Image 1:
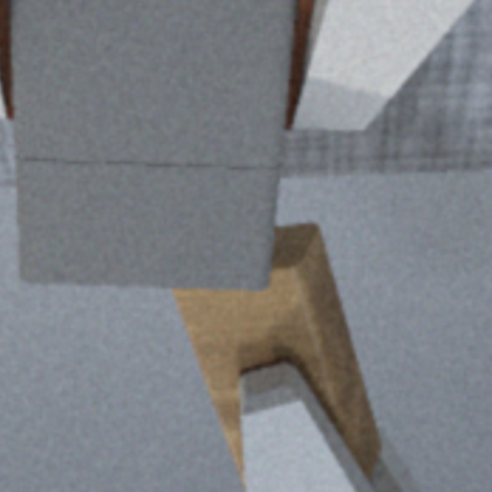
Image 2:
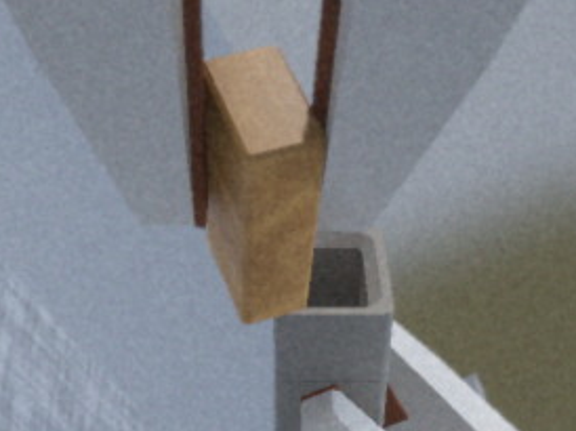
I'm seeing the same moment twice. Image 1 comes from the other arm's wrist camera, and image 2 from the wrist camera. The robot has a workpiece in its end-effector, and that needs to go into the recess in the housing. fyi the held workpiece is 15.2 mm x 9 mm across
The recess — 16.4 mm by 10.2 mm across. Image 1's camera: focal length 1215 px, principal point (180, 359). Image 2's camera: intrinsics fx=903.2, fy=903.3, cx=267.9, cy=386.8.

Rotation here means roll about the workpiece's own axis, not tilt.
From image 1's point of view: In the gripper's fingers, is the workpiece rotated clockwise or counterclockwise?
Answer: Clockwise
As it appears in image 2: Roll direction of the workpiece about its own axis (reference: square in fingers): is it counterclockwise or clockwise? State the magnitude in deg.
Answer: Counterclockwise, 21°
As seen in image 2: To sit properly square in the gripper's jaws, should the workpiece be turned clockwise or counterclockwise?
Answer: Clockwise
